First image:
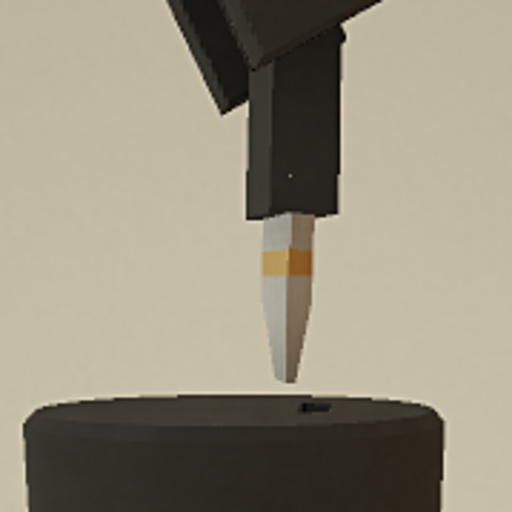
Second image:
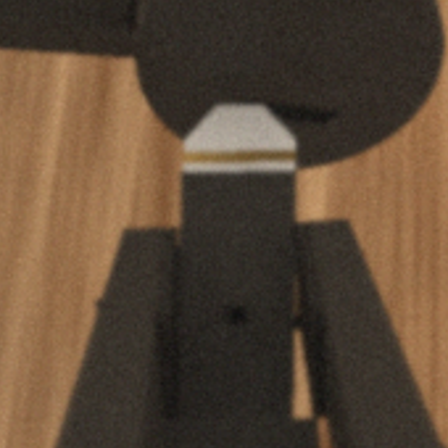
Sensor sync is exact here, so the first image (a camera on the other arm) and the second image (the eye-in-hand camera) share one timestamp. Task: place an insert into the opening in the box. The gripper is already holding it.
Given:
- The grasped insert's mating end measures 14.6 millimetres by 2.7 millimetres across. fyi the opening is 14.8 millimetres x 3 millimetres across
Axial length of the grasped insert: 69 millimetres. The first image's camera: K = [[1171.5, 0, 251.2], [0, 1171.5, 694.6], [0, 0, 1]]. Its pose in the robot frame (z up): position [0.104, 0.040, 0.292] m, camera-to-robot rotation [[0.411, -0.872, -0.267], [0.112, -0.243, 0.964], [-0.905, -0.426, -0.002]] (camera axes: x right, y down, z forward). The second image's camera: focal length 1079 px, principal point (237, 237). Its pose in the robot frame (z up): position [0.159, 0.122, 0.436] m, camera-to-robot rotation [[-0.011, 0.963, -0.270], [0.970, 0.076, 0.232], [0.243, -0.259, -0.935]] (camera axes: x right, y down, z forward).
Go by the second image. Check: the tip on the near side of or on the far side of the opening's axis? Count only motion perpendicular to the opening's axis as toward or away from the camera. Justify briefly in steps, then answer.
The second image: tip at (239, 108), opening at (288, 113)
The first image: tip at (285, 380), opening at (315, 406)
Let g be the gap along the axis, d the offset away from the second image's camera, and s the offset to the right in the second image
s ≈ -6.7 mm
In the second image it looks -1.3 mm out along the axis: 0.69 g + 0.72 d + 0.02 s = -1.3
In the first image it looks 2.4 mm out along the axis: 1.0 g + 0.02 d + 0.07 s = 2.4
Solving: g = 3.0 mm, d = -4.5 mm
So: Near side
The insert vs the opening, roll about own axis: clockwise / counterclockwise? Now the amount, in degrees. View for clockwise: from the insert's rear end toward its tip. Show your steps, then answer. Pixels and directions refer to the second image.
Across its tip, its midline runs from (218, 108) to (261, 108)
Matched to the opening, that would run from (218, 105) to (261, 111)
So it's rolled about 12° counterclockwise
So: Counterclockwise, 12 deg
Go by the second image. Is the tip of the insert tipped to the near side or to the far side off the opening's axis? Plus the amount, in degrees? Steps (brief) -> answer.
If it were straight, the insert would be seen about 43° from end-on
It's seen about 44° from end-on
Its rear end leans 44 - 43 = 1° to the far side, so its tip points to the near side
So: Near side, 1 deg
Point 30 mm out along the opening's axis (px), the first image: (319, 79)
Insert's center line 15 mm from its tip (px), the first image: (289, 210)
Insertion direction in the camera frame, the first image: [0.00, 0.95, 0.31]
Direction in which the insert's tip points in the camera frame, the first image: [-0.01, 0.94, 0.34]
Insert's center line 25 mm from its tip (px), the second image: (238, 250)
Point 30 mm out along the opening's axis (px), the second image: (300, 280)
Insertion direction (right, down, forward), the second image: [-0.02, -0.77, 0.64]
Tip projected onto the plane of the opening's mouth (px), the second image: (239, 93)
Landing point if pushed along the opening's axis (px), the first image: (285, 413)
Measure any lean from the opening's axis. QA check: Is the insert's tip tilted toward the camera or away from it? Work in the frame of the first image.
The tip is tilted 2° away from the camera.
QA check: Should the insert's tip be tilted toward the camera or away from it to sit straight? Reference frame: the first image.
The tip should be tilted 2° toward the camera.
